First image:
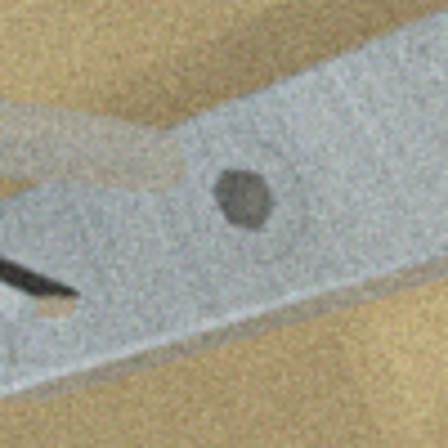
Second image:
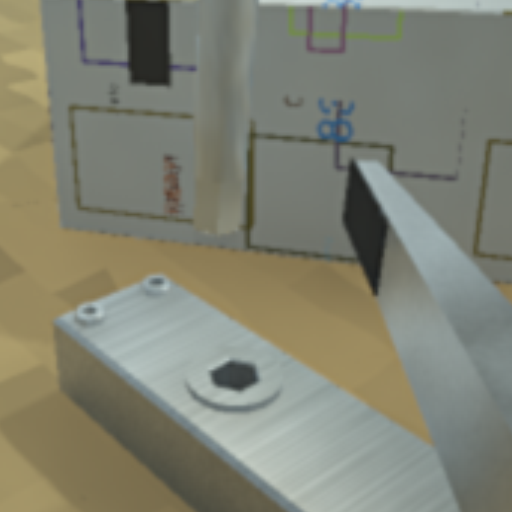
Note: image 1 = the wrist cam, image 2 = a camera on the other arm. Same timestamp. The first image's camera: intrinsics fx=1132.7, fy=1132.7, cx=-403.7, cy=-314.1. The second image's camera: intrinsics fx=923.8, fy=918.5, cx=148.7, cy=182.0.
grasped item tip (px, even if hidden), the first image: (160, 159)
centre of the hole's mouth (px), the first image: (241, 197)
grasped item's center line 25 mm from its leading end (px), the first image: (44, 143)
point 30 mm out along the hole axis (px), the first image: (133, 174)
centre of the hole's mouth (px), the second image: (234, 374)
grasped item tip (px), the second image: (215, 224)
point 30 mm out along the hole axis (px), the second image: (234, 223)
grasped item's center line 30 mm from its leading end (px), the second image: (225, 51)
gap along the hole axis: 29 mm
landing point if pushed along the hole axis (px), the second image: (217, 366)
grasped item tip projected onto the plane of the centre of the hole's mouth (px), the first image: (262, 183)

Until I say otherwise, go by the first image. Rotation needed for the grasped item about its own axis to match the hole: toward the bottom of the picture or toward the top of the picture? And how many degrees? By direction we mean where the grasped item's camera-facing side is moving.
up, 8 degrees

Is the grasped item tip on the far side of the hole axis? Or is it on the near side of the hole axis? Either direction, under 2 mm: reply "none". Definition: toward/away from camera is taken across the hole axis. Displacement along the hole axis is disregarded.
near side

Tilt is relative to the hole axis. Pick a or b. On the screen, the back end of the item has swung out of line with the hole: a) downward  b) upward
a

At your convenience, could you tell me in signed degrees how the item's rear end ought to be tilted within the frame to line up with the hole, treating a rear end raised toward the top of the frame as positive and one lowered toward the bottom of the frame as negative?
+3°

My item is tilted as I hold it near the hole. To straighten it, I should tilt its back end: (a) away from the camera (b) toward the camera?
b

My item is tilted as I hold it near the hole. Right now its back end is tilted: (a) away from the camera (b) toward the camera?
a
